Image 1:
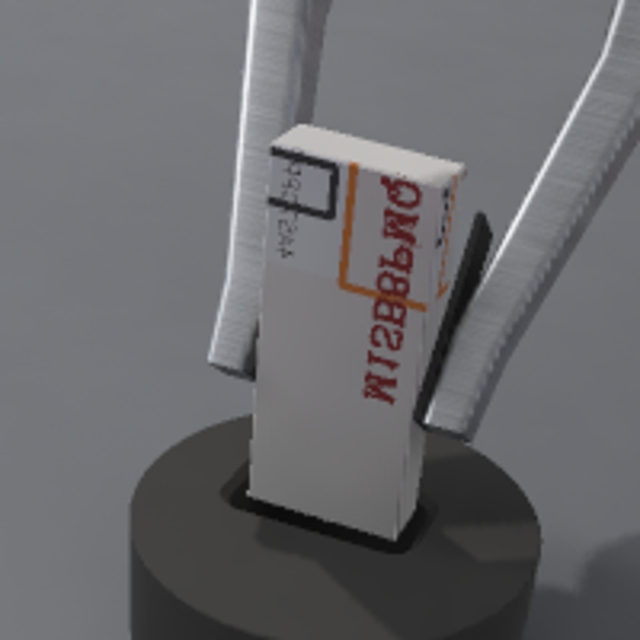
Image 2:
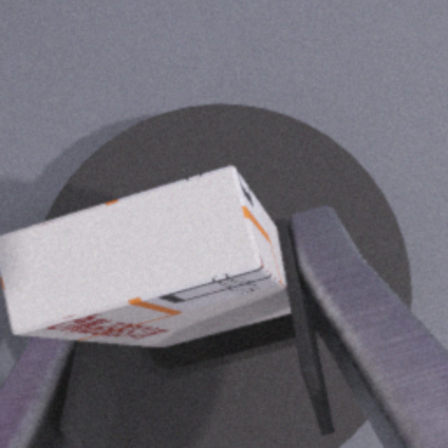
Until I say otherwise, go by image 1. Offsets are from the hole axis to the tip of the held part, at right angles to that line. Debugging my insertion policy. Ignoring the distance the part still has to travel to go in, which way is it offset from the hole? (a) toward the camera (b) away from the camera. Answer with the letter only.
a
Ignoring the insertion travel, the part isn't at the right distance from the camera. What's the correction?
Move it farther from the camera.
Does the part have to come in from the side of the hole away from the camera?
No
